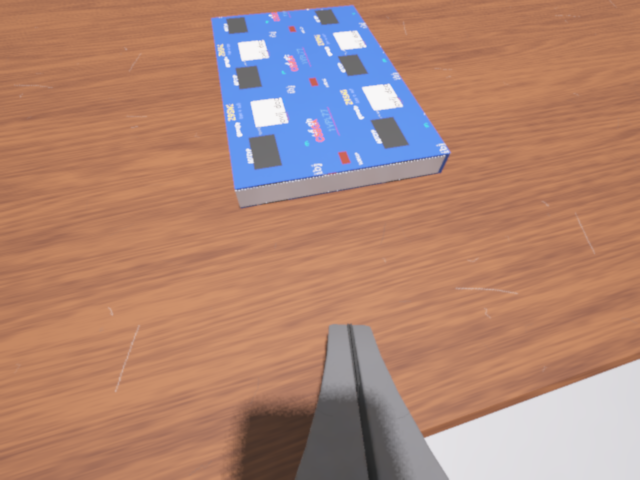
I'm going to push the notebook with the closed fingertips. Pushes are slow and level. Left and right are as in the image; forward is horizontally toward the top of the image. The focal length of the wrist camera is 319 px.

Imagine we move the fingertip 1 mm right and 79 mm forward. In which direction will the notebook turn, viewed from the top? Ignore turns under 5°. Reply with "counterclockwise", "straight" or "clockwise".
straight

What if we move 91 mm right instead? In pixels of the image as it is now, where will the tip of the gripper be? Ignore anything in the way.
[638, 332]

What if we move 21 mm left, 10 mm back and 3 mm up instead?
[277, 361]
